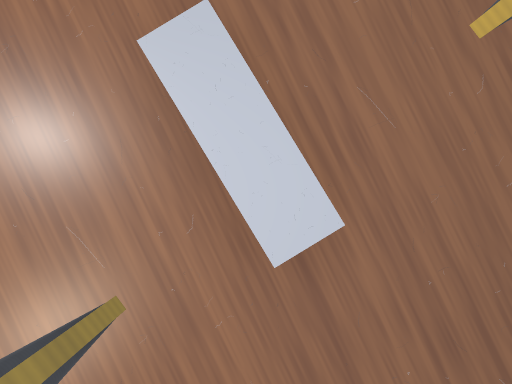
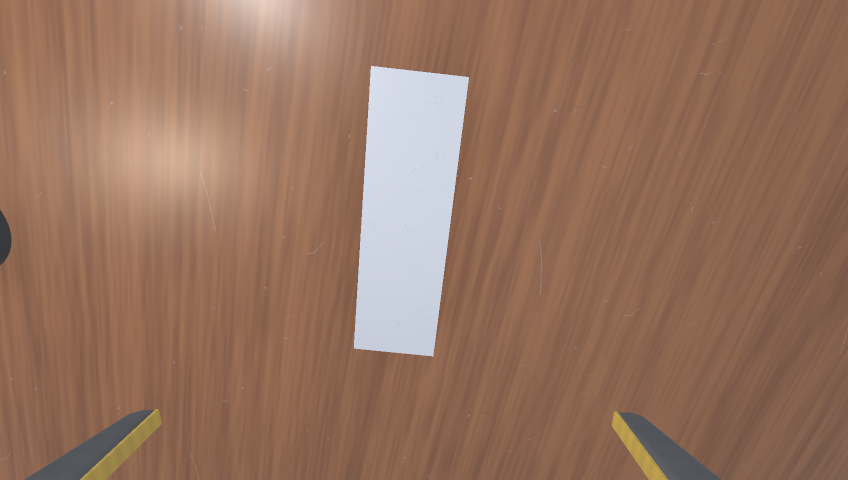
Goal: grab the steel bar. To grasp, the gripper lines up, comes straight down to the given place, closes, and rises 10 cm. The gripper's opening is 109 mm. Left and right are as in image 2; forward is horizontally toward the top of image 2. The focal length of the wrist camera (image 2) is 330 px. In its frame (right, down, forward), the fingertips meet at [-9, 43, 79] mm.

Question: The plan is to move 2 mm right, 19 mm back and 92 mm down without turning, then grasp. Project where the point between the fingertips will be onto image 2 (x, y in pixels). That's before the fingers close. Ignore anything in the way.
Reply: [411, 314]

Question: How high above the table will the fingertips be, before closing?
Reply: 21 mm

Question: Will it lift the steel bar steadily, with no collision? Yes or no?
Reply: No

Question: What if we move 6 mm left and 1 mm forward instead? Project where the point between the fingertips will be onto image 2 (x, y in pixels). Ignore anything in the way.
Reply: [359, 414]

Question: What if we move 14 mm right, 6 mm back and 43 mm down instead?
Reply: [436, 343]

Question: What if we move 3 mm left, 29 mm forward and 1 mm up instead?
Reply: [368, 309]

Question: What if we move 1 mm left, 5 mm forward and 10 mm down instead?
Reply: [383, 374]

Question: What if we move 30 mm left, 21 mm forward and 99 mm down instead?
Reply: [349, 236]
